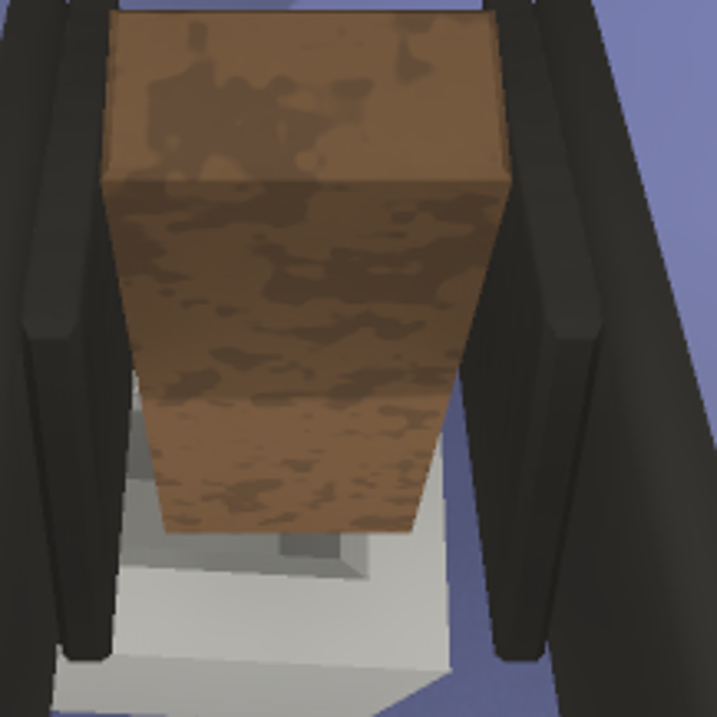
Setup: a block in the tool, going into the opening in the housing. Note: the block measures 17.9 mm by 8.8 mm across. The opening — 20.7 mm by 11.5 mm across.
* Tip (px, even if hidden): (287, 473)
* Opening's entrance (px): (212, 466)
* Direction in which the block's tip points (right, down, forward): [0.00, 0.57, 0.82]
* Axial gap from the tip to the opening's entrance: 3 mm
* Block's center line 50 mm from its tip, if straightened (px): (478, 209)
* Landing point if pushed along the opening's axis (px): (279, 484)

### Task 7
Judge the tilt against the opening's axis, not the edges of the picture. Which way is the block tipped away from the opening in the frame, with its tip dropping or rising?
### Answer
dropping

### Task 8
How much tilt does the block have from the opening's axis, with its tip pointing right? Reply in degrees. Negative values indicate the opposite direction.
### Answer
+10

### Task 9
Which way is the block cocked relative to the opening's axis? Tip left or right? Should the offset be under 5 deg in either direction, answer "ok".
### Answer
Right

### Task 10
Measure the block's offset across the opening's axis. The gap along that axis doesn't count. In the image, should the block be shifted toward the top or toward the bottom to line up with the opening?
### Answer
Toward the top

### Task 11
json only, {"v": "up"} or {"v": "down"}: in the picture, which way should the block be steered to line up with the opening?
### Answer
{"v": "up"}
